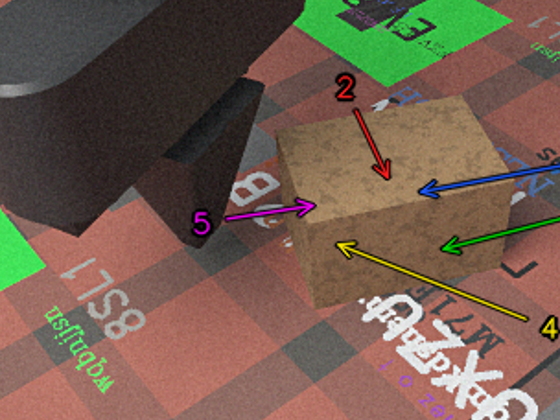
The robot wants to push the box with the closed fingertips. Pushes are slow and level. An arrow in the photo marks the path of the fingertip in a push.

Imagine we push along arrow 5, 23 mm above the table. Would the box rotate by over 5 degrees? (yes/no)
no
